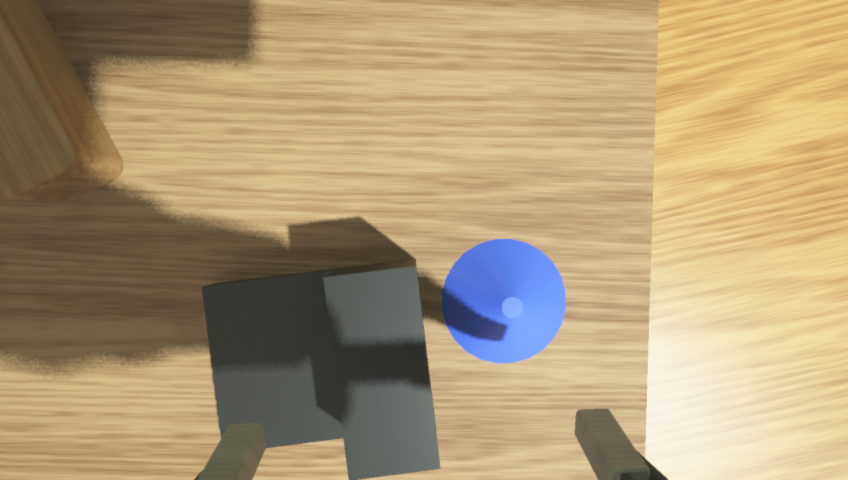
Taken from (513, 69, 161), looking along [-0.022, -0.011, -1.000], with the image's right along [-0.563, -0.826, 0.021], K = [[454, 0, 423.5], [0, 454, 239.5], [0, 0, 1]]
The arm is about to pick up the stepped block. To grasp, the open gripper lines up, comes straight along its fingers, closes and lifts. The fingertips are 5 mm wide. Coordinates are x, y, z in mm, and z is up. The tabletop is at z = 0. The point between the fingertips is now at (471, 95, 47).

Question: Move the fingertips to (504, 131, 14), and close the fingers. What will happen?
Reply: A finger hits the stepped block on the way in.

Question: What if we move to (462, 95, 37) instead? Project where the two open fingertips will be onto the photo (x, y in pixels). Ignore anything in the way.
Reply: (296, 445) and (579, 432)

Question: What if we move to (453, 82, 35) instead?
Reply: (355, 443) and (632, 431)
